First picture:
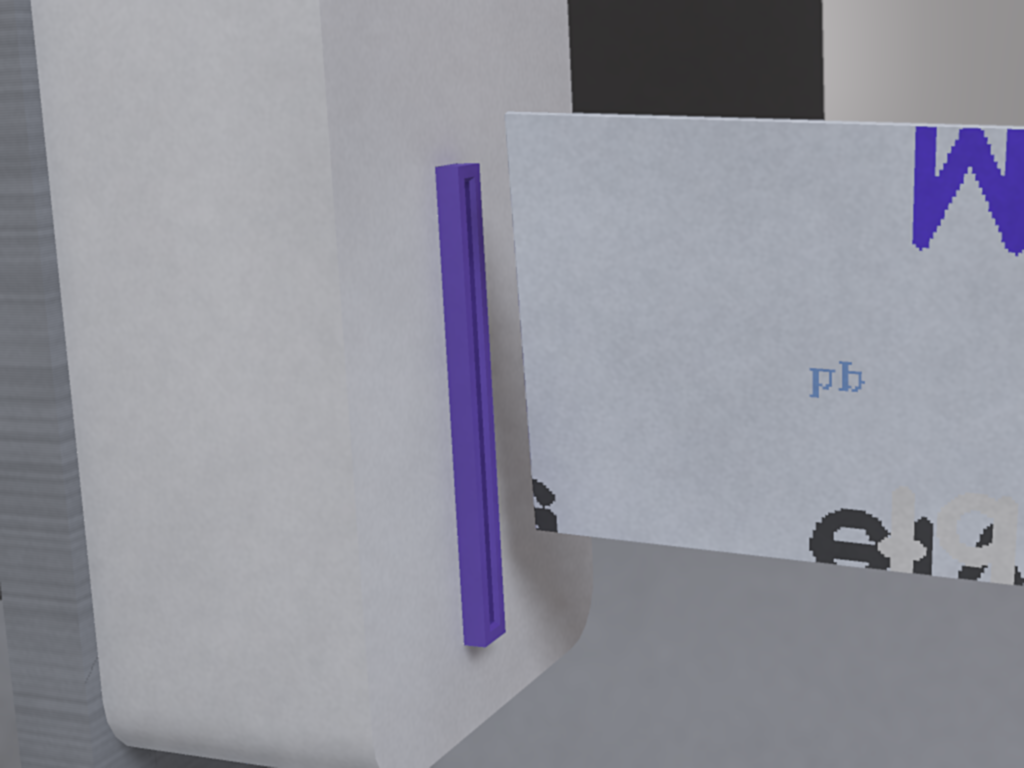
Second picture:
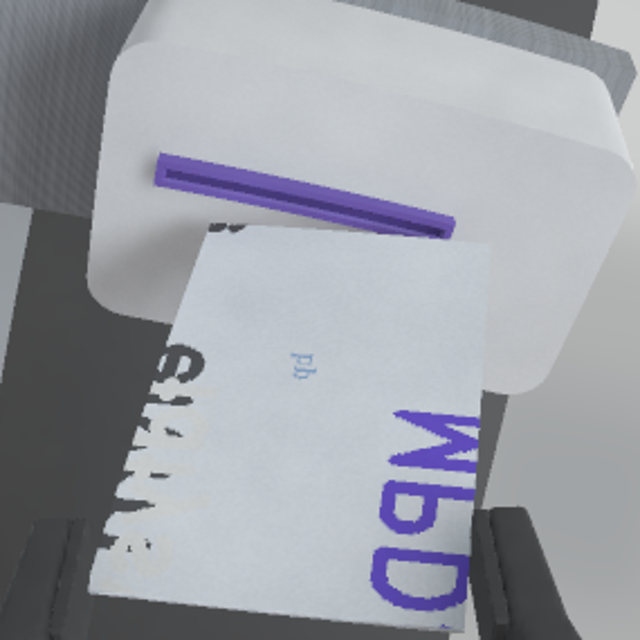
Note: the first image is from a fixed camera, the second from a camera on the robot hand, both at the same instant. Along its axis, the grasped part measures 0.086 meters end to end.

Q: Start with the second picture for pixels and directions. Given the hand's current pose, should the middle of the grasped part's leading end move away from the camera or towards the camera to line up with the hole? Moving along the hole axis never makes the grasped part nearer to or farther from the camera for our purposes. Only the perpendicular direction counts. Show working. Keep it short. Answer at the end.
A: The second picture: tip at [349, 232], hole at [304, 203]
The first picture: tip at [521, 331], hole at [482, 408]
Let g be the gap along the axis, d the offset away from the second picture's camera, and s the offset to the right in the second picture
s ≈ 9.2 mm
In the second picture it looks 4.4 mm out along the axis: 0.54 g + 0.84 d - 0.03 s = 4.4
In the first picture it looks 4.3 mm out along the axis: 0.9 g + 0.41 d - 0.15 s = 4.3
Solving: g = 5.3 mm, d = 2.1 mm
Answer: Towards
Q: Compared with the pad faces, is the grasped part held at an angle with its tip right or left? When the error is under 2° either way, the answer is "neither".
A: Right
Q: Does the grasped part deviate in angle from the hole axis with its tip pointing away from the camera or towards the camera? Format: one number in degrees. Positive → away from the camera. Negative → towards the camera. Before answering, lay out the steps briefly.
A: Tip at [349, 232]
50 mm back along its center line: [308, 422]
If it were straight, that would be at [334, 410]
The difference has a component of 16.5 px away from the camera
At about 4.62 px/mm, that's 16.5 / 4.62 = 3.6 mm
Its back end leans asin(3.6 / 50) = 4° that way, so its tip points towards the camera
Answer: -4
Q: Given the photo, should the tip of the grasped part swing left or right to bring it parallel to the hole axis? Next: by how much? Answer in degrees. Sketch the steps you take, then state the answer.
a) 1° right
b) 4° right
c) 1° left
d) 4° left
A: Tip at [349, 232]
50 mm back along its center line: [308, 422]
If it were straight, that would be at [334, 410]
The difference has a component of 24.0 px left
At about 6.34 px/mm, that's 24.0 / 6.34 = 3.8 mm
Its back end leans asin(3.8 / 50) = 4° that way, so its tip points right
Answer: d
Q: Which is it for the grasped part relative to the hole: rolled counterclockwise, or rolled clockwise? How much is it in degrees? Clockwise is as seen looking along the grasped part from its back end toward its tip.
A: Counterclockwise, 13°
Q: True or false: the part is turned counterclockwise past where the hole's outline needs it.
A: True
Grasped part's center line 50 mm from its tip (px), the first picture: [948, 363]
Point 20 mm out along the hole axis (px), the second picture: [295, 262]
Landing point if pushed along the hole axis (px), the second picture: [350, 218]
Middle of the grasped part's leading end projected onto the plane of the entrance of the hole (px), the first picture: [482, 331]
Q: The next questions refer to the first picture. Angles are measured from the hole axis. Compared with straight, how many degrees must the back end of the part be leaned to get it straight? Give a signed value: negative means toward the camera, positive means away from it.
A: -5°
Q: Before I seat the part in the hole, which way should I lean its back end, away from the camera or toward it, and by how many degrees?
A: Toward the camera, by 5 degrees.
